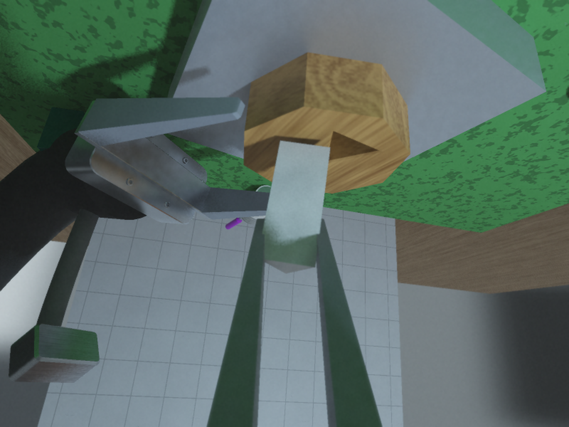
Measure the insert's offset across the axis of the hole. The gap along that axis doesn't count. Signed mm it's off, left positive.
22.4 mm

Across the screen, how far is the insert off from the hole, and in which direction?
22.4 mm to the left

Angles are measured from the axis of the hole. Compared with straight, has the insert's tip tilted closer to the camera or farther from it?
Farther from the camera.

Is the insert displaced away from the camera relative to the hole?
No

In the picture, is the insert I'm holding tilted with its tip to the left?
No

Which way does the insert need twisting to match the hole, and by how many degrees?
Clockwise, 30°

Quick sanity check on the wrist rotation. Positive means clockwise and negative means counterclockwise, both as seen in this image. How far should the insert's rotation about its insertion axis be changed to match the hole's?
30°

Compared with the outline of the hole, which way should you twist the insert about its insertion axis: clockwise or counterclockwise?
Twist it clockwise.
